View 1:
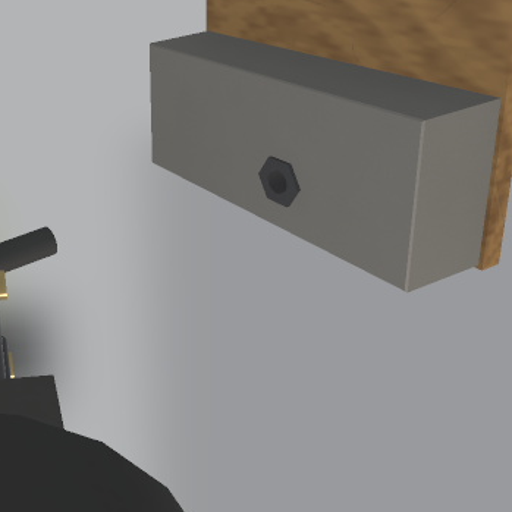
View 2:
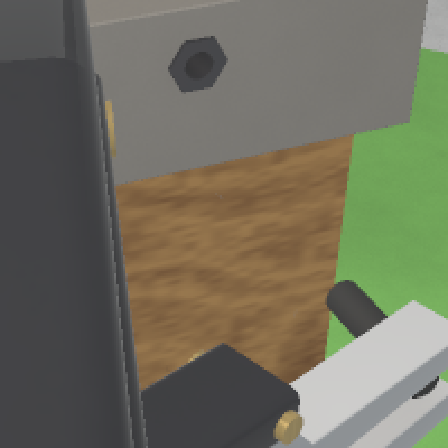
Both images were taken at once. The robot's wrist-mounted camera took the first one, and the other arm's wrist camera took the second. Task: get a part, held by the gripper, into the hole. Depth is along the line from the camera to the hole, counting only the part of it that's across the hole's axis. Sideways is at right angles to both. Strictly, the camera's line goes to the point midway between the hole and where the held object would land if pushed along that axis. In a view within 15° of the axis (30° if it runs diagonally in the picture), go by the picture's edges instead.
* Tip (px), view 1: (49, 240)
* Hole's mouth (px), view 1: (277, 182)
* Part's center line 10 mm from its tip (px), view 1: (12, 254)
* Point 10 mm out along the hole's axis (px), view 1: (248, 190)
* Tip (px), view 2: (342, 296)
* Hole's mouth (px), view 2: (199, 65)
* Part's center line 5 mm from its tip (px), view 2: (356, 311)
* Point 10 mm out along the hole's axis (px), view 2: (219, 86)
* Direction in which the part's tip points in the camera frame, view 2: [-0.34, -0.41, 0.85]
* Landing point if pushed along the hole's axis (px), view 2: (165, 100)
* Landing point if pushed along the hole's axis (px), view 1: (300, 166)
